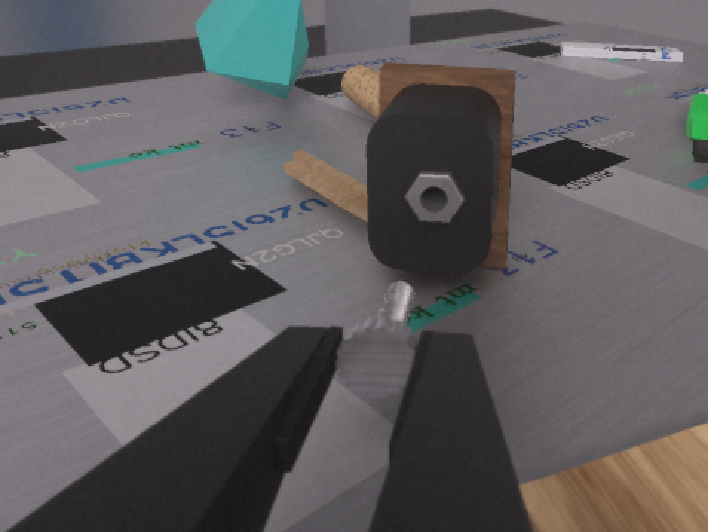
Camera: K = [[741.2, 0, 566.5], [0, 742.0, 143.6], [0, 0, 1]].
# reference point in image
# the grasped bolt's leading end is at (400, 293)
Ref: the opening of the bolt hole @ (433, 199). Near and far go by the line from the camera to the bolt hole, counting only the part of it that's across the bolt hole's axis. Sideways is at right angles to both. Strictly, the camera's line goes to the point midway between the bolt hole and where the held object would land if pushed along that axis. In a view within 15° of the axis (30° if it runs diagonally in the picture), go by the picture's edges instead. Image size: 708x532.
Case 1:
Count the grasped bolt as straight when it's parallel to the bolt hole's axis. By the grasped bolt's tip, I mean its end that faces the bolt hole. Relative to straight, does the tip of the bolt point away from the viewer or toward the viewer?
away
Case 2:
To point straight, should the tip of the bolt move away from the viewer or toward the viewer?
toward
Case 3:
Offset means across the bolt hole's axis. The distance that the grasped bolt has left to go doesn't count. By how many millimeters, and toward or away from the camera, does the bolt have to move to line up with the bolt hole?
0.8 mm toward the camera.
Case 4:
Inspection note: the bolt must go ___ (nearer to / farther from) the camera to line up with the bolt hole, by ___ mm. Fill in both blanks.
Nearer to, 0.8 mm
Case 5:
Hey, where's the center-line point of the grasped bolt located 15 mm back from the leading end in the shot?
(385, 337)
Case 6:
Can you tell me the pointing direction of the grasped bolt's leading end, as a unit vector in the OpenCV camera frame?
[-0.05, -0.27, 0.96]
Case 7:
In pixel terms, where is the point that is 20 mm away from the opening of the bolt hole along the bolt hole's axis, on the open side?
(419, 238)
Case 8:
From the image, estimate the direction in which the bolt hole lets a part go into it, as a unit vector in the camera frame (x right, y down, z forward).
[-0.02, -0.32, 0.95]
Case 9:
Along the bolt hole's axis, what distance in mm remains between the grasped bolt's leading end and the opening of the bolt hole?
40.6 mm
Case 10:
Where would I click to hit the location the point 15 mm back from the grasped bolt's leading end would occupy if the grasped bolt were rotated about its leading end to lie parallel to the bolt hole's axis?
(383, 342)
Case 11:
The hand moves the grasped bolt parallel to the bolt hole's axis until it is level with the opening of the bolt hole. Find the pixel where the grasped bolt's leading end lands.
(434, 202)
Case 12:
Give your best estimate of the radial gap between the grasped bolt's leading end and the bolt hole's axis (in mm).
0.8 mm
